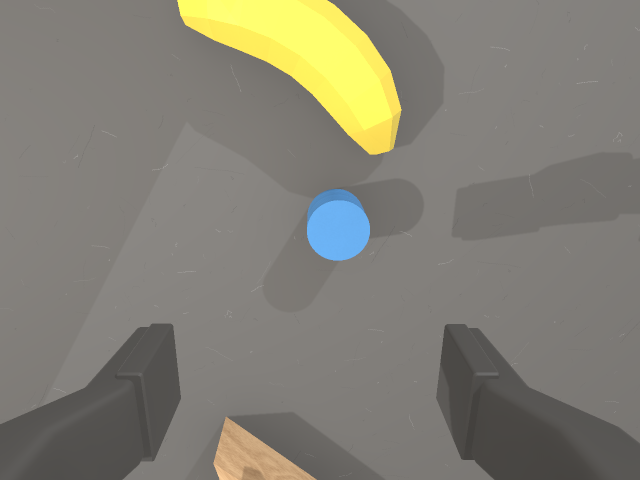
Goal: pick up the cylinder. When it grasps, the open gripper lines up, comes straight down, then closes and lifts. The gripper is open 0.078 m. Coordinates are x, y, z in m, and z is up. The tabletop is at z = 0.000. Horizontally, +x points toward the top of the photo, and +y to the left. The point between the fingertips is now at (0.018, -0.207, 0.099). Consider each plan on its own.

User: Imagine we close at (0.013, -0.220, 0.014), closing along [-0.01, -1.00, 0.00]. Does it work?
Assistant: No.

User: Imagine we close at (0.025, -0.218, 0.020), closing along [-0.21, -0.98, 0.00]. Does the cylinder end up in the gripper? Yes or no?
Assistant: Yes

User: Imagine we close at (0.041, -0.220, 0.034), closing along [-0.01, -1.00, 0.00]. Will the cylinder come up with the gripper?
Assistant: No.
